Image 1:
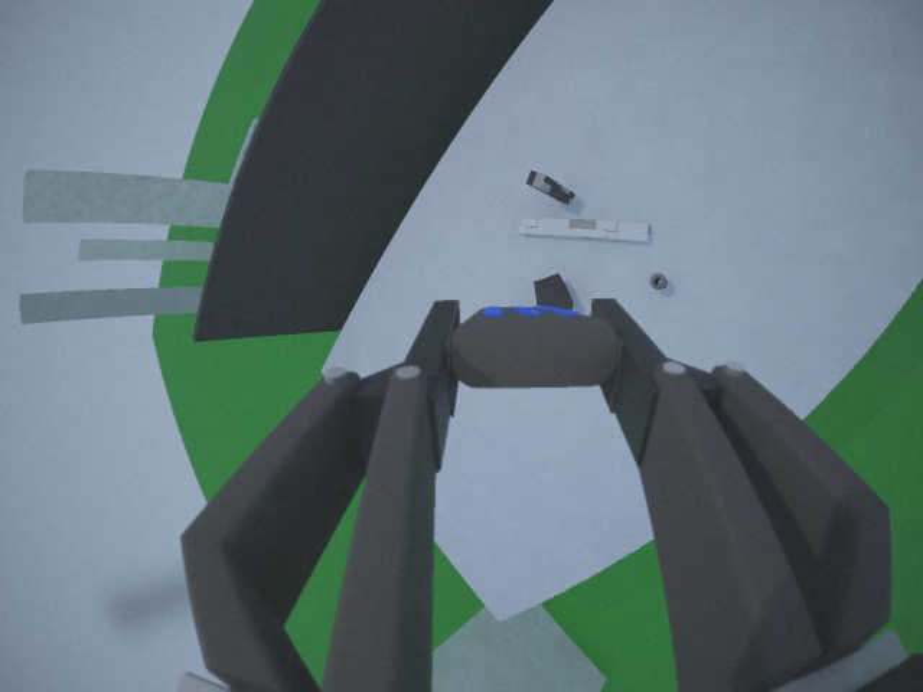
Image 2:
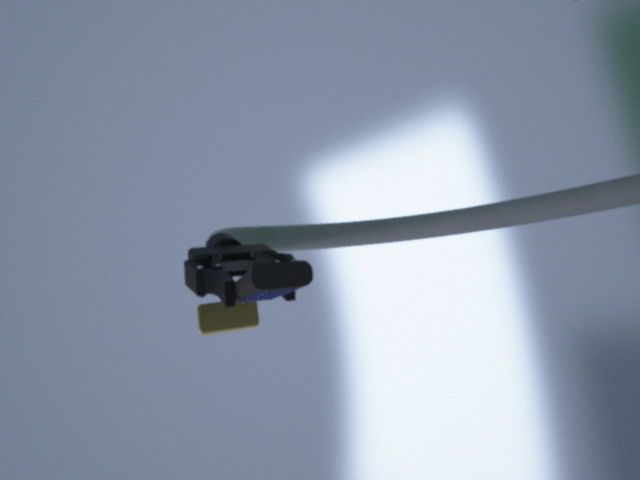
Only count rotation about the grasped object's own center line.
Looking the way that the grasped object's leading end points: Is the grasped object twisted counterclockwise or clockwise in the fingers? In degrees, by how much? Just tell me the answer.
0°
